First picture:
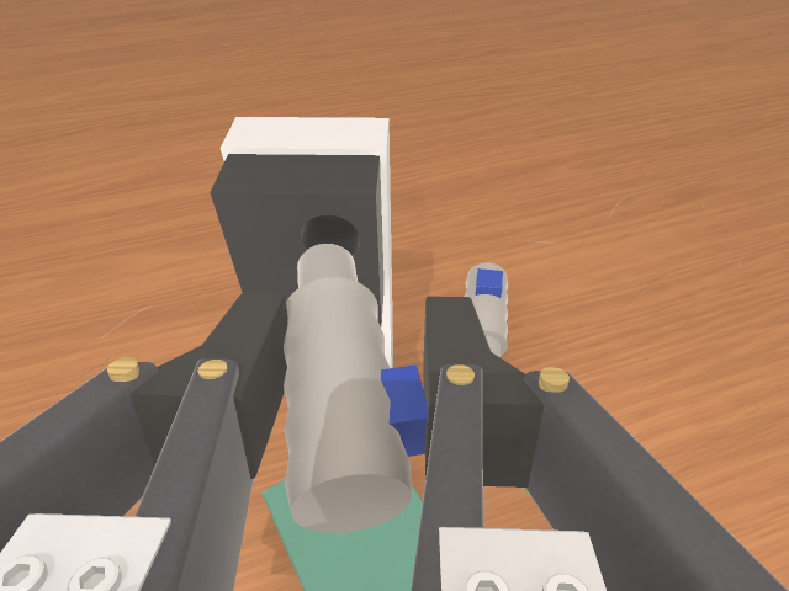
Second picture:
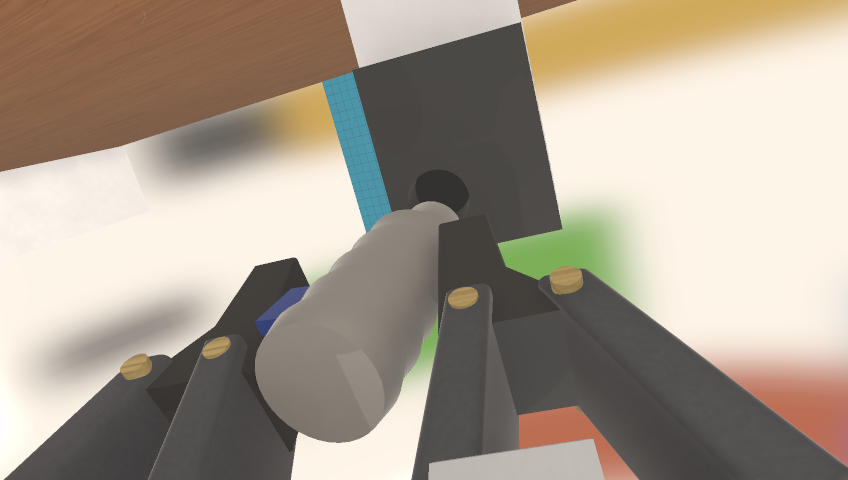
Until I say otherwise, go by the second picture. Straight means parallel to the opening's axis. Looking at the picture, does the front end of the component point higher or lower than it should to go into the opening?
higher
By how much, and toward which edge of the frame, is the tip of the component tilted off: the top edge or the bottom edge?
6° toward the top edge
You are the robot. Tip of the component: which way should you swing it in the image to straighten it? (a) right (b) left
b
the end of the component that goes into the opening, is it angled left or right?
right
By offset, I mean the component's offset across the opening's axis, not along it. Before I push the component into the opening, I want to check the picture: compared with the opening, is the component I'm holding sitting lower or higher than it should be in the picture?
lower
